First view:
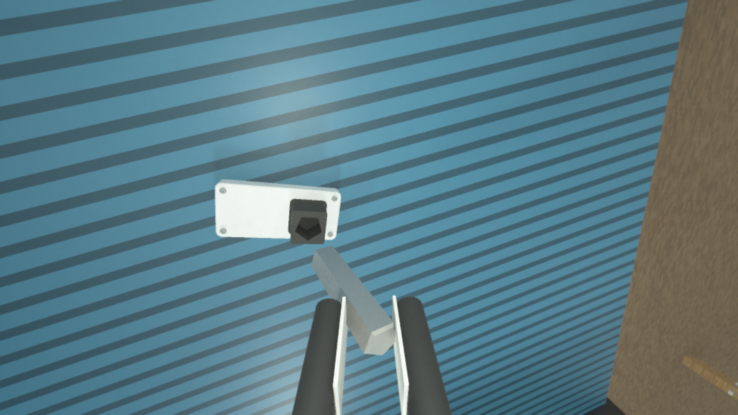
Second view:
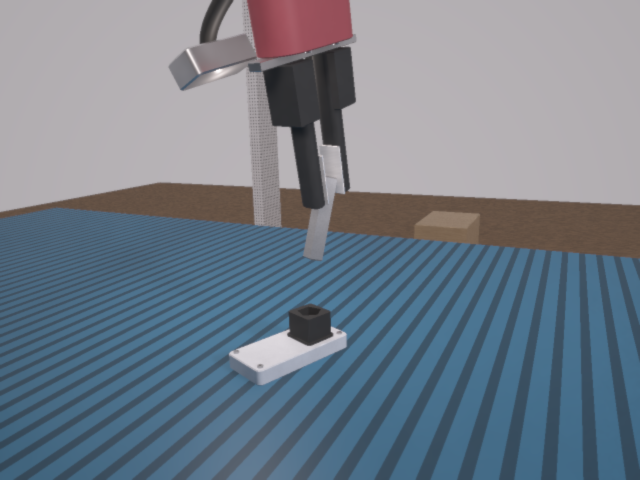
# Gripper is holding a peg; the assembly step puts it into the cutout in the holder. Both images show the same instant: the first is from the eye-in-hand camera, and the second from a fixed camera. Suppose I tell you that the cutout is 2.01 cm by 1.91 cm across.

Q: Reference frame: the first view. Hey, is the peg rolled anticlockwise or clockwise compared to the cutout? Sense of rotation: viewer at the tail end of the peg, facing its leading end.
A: anticlockwise

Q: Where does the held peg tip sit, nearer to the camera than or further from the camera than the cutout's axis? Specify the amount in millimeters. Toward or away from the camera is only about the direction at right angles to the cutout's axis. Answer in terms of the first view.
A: 1.0 mm further

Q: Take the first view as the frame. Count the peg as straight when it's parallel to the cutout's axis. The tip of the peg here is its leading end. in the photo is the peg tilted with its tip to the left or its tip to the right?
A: left

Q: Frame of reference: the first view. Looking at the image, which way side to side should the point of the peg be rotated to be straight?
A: Right

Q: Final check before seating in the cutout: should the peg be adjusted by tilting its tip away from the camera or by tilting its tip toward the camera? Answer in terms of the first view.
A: It should be adjusted by tilting its tip 5° away from the camera.

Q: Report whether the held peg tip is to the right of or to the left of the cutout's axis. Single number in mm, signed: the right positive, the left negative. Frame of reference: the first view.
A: 6.5

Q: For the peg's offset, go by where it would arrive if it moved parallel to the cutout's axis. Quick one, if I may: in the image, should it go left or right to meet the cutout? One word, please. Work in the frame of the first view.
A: left

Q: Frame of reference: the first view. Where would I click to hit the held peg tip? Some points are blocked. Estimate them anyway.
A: (323, 256)

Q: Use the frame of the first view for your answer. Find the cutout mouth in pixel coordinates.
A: (308, 228)

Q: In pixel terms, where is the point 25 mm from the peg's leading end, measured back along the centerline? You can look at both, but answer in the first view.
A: (340, 280)

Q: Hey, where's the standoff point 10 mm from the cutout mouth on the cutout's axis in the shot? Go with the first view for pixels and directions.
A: (309, 233)

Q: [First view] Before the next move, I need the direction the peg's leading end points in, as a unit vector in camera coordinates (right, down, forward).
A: [-0.49, -0.36, 0.79]

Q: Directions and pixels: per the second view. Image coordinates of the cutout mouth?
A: (309, 311)

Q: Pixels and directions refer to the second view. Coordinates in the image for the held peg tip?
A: (313, 259)

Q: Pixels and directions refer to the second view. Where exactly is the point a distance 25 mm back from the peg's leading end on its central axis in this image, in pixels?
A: (318, 229)

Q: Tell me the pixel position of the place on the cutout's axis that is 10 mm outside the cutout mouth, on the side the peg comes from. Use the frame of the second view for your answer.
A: (309, 300)

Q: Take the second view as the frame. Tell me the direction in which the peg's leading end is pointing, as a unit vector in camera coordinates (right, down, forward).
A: [-0.18, 0.98, 0.09]

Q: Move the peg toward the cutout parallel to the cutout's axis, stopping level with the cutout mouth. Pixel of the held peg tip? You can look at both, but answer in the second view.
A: (314, 308)

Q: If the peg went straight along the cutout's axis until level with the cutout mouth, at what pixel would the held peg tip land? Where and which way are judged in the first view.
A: (317, 227)
